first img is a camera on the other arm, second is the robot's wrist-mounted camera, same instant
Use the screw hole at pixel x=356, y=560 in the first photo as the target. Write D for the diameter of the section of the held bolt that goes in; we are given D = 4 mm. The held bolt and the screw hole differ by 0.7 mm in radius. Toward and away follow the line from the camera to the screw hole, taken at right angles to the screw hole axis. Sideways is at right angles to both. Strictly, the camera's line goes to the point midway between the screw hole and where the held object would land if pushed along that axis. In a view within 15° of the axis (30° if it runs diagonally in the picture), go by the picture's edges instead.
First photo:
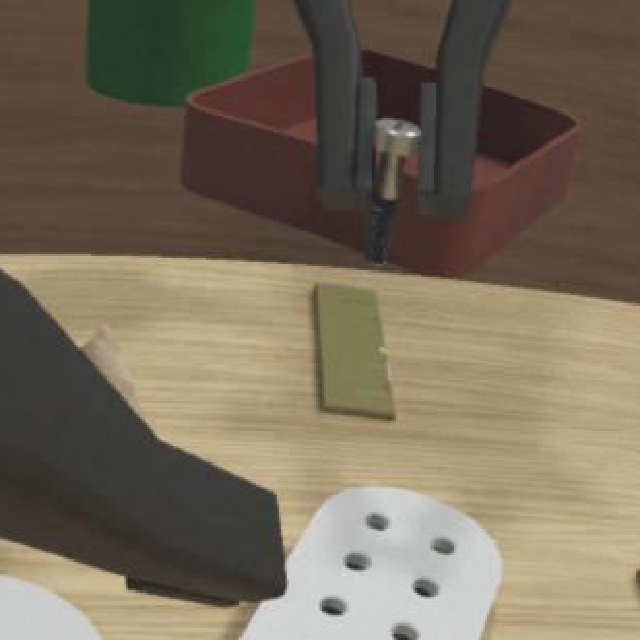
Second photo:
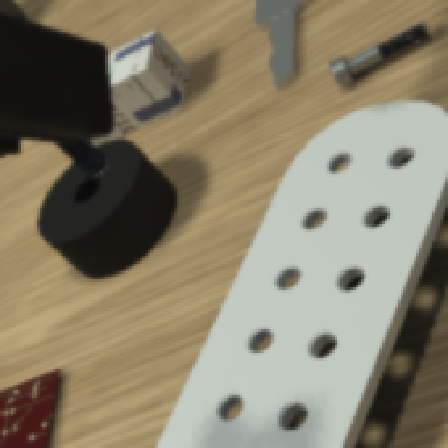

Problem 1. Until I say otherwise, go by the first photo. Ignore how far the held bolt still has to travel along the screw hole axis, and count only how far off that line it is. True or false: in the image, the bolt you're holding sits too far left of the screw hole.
True

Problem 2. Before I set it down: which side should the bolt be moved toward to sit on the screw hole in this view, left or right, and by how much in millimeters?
Right, 8.6 millimeters
